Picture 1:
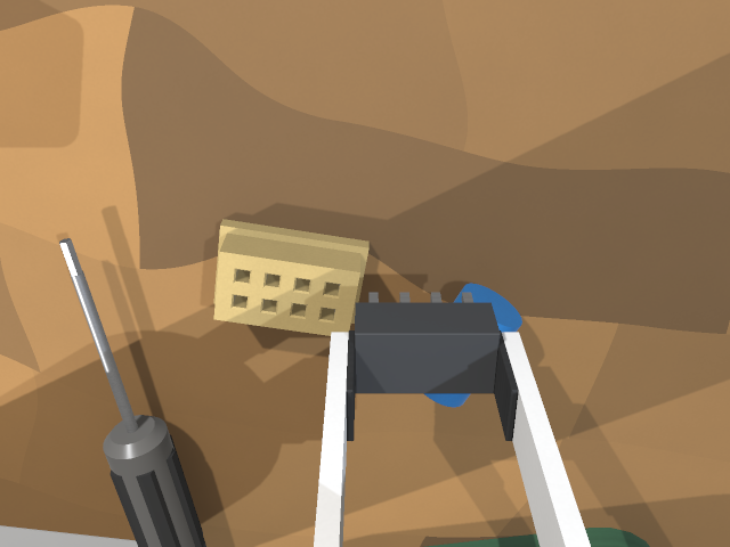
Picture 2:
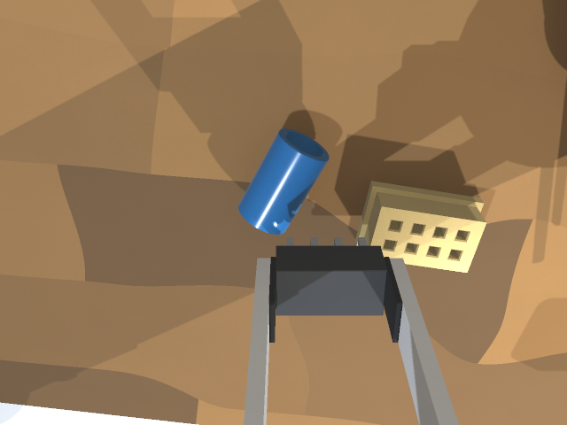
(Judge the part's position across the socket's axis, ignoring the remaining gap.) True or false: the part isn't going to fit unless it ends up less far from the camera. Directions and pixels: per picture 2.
False
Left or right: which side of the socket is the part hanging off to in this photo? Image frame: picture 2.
left
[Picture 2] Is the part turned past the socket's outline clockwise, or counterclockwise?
counterclockwise
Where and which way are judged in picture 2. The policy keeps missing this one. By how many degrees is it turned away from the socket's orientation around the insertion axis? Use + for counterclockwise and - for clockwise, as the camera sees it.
10°
